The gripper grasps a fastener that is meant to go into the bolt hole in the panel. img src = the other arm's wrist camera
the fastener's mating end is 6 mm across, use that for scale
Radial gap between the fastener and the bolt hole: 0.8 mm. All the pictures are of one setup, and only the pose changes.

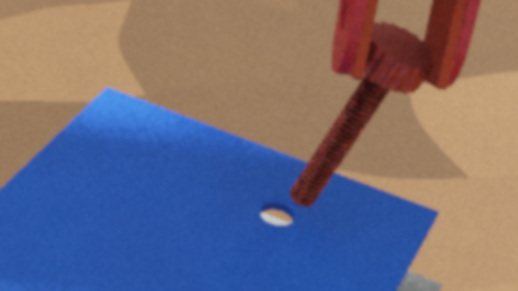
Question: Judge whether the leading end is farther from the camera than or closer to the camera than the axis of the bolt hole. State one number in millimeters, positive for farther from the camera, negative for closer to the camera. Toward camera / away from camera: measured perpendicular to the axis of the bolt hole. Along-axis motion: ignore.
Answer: 1.6

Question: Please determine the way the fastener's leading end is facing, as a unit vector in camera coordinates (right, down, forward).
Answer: [-0.32, 0.62, 0.72]

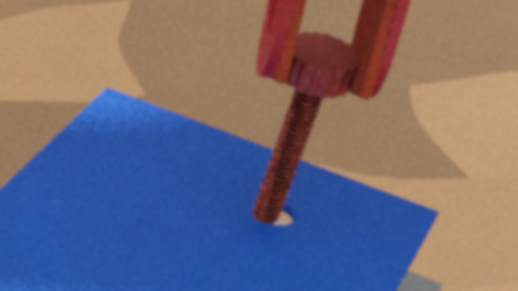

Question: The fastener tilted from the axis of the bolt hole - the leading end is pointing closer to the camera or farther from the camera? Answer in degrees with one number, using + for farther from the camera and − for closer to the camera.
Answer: -2.8

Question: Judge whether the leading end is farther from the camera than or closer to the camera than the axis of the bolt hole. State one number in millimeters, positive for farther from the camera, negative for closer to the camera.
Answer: -3.2

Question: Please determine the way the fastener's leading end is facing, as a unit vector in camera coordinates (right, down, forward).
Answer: [-0.15, 0.69, 0.71]

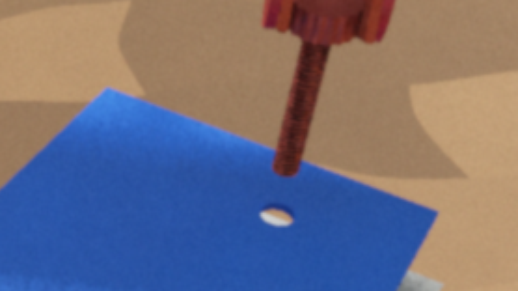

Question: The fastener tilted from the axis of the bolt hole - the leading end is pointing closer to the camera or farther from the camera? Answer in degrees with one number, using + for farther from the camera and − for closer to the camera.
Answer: 0.0

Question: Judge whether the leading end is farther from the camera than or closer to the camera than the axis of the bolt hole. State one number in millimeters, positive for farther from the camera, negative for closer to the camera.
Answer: 4.4

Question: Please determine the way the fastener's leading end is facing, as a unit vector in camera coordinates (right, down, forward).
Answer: [-0.05, 0.68, 0.73]

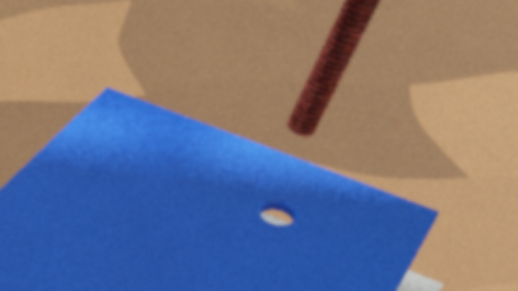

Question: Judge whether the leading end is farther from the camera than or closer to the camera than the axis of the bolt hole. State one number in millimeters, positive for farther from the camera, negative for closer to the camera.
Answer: -2.0

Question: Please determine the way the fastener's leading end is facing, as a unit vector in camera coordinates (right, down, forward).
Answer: [-0.24, 0.66, 0.72]

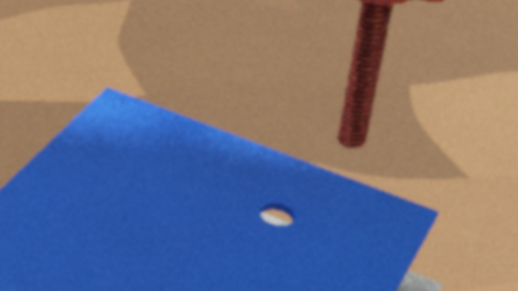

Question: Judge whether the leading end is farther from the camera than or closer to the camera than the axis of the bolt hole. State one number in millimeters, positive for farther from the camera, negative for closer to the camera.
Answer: 6.2

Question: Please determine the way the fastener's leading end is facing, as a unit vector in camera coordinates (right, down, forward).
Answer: [0.04, 0.69, 0.73]

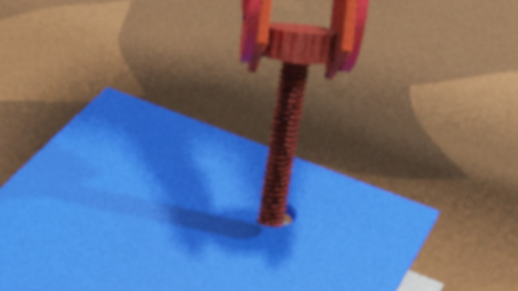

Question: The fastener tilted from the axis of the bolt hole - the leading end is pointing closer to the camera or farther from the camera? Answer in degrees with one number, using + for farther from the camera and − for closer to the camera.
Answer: -22.1

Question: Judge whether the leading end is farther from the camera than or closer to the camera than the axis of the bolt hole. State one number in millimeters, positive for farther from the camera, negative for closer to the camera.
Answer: -7.6

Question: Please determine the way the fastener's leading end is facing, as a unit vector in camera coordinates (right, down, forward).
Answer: [-0.07, 0.91, 0.42]

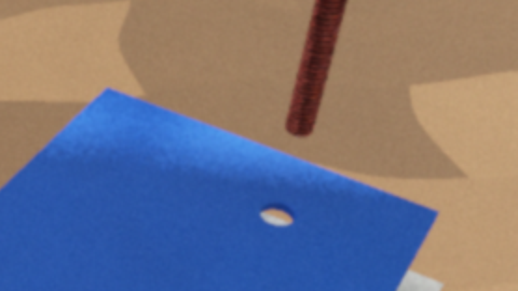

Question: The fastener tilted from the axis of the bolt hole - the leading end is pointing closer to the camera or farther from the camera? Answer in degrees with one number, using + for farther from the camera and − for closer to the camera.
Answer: 0.0

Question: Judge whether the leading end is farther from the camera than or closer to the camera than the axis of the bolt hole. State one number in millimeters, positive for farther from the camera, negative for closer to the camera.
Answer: 0.0

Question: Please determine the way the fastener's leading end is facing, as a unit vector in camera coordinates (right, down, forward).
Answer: [-0.05, 0.68, 0.73]

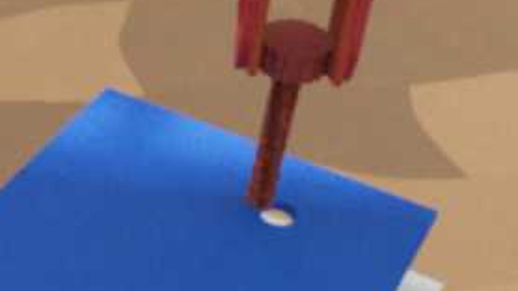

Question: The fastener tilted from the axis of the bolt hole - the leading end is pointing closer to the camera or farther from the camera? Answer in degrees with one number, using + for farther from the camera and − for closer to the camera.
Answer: 0.1

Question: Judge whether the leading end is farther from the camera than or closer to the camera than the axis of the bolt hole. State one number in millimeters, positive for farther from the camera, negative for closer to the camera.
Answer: 1.1

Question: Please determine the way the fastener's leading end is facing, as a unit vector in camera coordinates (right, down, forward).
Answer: [-0.05, 0.68, 0.73]
